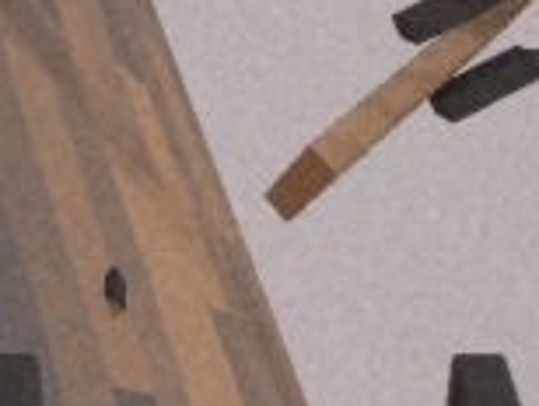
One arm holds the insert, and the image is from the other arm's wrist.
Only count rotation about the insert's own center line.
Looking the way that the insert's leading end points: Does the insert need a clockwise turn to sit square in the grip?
no
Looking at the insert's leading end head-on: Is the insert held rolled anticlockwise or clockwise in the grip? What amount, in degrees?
26 degrees anticlockwise
